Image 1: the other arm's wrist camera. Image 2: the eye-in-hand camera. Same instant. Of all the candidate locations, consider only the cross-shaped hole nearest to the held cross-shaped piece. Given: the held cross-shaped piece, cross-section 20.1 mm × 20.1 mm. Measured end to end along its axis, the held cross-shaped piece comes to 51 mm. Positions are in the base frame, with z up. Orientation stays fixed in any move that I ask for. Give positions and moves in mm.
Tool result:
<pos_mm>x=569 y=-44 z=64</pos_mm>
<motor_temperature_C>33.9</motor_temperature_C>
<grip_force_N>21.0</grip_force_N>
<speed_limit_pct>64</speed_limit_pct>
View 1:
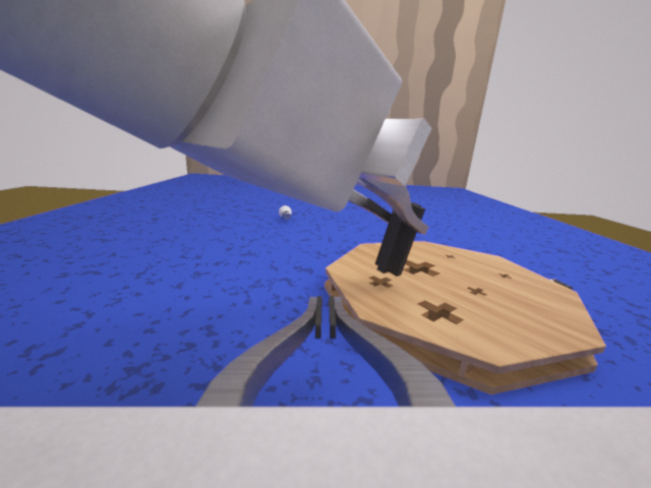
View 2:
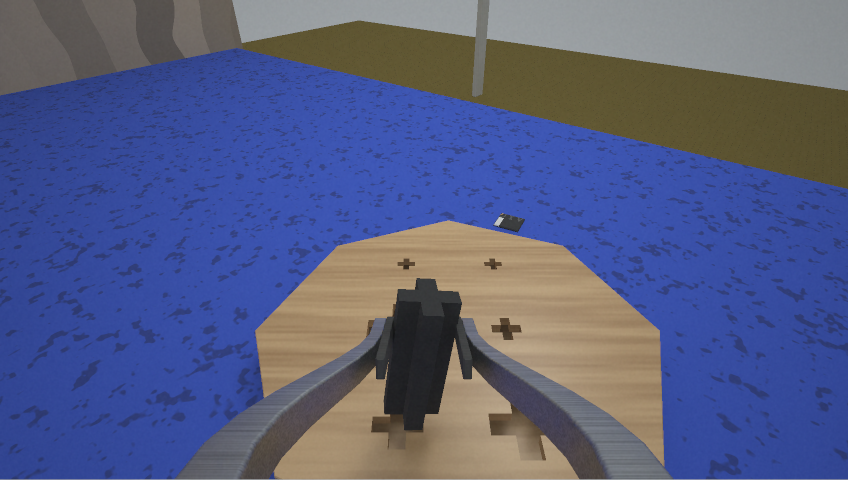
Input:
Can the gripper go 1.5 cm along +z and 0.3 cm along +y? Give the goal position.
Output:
x=569 y=-41 z=79
